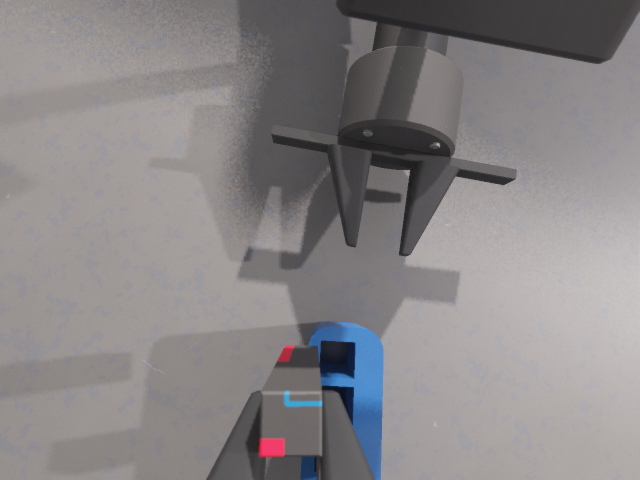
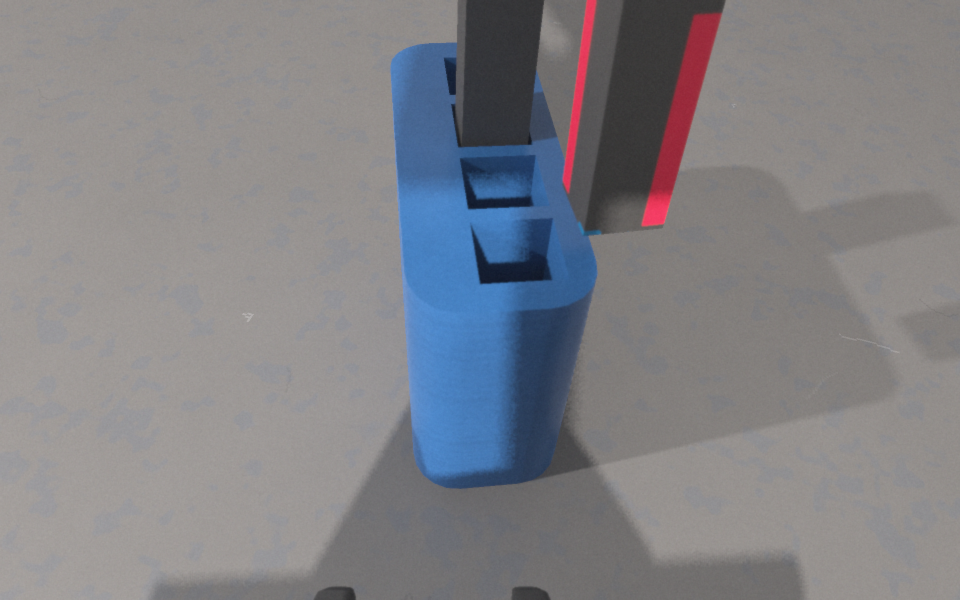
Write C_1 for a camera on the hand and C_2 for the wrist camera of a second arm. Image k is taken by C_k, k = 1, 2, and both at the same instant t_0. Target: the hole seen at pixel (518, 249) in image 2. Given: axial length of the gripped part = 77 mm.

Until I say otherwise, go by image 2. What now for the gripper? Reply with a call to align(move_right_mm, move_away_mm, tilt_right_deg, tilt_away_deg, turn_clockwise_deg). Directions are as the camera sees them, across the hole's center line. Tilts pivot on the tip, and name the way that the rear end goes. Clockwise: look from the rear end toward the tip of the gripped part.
align(-14.9, -5.8, 2, -2, 3)

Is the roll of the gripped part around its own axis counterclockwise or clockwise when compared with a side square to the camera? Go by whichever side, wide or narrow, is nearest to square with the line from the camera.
counterclockwise
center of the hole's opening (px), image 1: (337, 359)
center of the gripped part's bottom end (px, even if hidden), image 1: (301, 362)
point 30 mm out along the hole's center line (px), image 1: (341, 370)
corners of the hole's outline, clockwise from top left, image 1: (320, 340), (355, 342), (354, 378), (318, 376)
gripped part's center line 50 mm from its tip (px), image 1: (296, 392)
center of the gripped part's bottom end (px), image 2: (610, 208)
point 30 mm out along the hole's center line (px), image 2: (534, 107)
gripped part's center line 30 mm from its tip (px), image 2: (642, 48)
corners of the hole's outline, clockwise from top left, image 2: (469, 222), (553, 218), (569, 279), (479, 284)
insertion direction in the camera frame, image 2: [-0.04, 0.66, 0.75]
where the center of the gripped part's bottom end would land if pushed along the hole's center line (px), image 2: (602, 241)
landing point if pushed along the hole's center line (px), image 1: (302, 359)

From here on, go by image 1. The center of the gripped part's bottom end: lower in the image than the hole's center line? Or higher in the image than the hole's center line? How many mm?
0.0 mm

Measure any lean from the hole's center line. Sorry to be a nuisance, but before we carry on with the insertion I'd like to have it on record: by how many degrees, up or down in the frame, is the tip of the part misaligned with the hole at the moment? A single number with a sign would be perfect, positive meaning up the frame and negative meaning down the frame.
+2°
